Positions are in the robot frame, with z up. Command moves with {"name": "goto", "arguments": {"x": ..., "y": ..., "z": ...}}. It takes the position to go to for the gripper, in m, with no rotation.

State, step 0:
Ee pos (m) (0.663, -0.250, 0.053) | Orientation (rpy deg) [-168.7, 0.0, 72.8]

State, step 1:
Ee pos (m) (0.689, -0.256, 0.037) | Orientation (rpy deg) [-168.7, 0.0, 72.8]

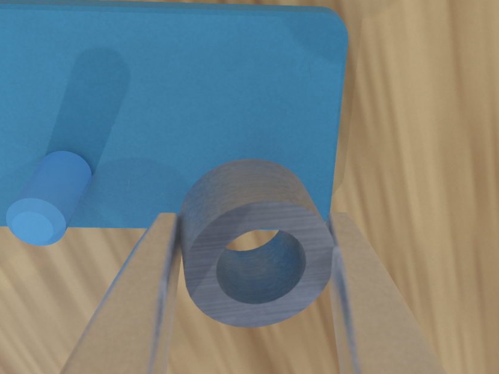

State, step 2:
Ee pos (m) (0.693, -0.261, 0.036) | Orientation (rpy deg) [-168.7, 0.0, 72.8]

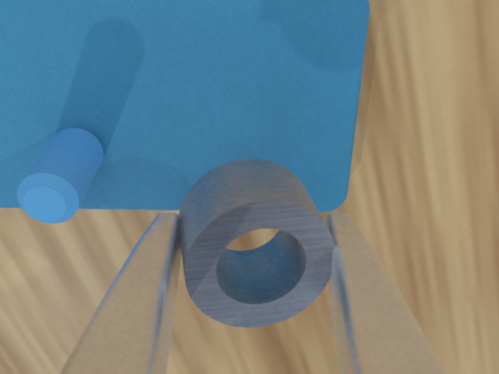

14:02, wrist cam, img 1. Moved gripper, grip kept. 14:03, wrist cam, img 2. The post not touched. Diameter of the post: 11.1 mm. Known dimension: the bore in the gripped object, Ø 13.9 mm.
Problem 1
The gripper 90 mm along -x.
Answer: {"name": "goto", "arguments": {"x": 0.603, "y": -0.261, "z": 0.036}}
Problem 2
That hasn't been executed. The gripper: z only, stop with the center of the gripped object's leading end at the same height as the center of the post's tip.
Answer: {"name": "goto", "arguments": {"x": 0.693, "y": -0.261, "z": 0.032}}
